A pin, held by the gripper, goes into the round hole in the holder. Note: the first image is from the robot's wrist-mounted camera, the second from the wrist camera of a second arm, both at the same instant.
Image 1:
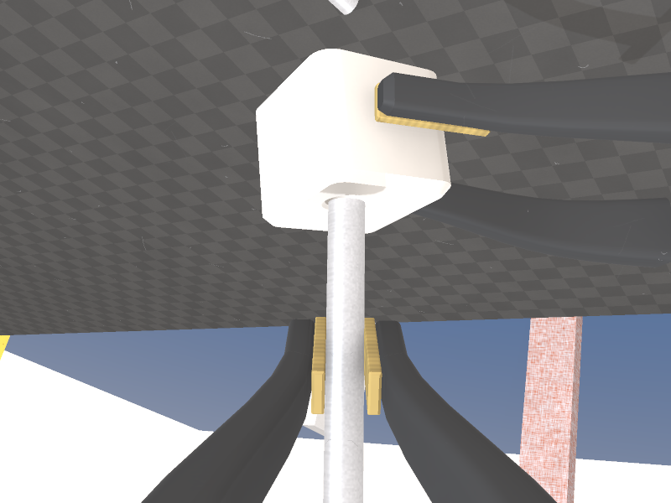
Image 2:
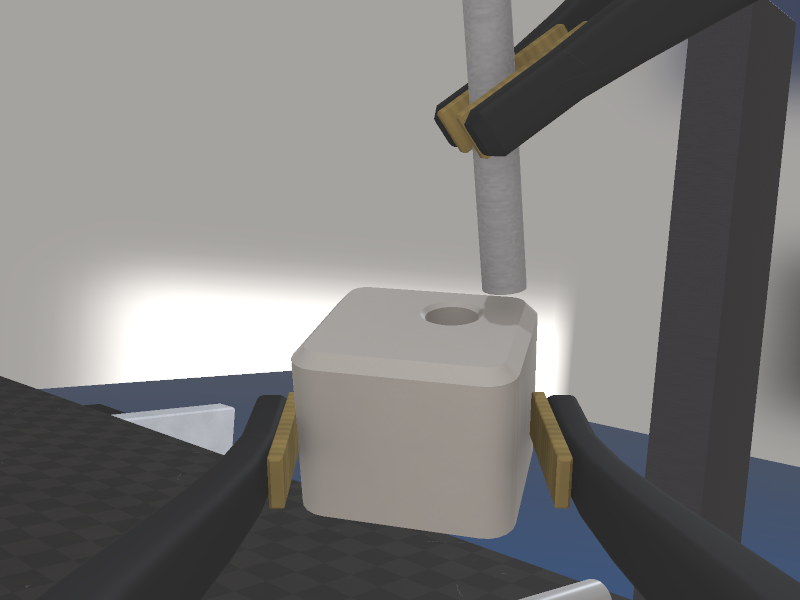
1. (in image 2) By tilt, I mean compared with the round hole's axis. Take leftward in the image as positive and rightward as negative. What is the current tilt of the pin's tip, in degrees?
-4°
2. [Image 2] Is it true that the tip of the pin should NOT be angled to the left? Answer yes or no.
no
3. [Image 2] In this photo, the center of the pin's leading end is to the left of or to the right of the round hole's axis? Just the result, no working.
Right
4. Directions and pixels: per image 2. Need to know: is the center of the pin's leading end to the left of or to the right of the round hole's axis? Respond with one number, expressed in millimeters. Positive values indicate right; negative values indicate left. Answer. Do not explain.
9.7
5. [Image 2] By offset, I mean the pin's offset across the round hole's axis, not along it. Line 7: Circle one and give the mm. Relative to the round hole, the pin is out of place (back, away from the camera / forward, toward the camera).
Back, away from the camera, 3.8 mm
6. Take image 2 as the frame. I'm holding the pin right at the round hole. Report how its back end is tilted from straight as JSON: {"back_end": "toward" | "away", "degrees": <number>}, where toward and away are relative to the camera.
{"back_end": "away", "degrees": 5}
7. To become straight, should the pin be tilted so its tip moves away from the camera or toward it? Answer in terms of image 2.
It should be tilted so its tip moves away from the camera.
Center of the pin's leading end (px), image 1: (346, 203)
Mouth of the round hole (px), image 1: (345, 203)
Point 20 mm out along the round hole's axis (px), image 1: (353, 284)
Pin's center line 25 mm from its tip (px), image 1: (345, 314)
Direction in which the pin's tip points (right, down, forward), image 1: [0.01, -0.98, 0.21]
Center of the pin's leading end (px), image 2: (504, 288)
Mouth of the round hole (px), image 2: (451, 313)
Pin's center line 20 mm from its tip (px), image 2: (497, 181)
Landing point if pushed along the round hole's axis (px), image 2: (504, 305)
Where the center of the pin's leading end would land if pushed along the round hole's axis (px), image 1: (345, 188)
